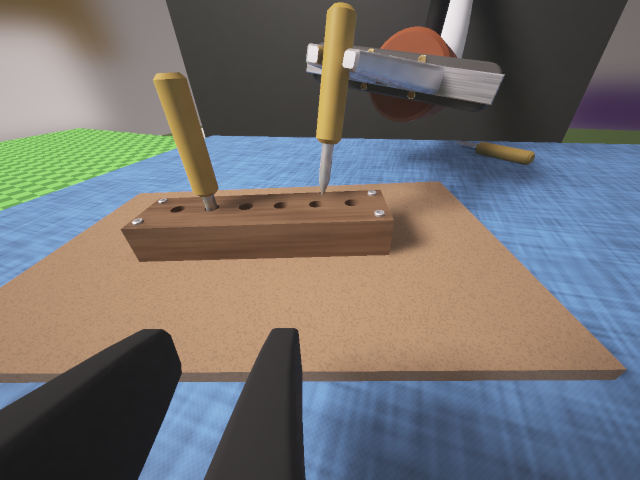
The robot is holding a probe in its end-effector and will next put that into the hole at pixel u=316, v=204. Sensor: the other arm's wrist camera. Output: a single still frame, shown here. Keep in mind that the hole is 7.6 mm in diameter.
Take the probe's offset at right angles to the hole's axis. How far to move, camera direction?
6.1 mm toward the camera.

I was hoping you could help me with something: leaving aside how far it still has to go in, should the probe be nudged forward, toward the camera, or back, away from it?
forward

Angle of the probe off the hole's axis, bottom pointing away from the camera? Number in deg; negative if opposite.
-8.4

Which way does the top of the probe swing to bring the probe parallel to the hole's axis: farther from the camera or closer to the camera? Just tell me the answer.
closer
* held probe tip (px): (322, 196)
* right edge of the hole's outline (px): (323, 203)
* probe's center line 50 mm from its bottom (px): (333, 88)
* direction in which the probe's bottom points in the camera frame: [-0.10, 0.90, 0.43]
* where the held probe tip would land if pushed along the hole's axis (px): (322, 198)
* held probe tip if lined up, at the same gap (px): (316, 201)
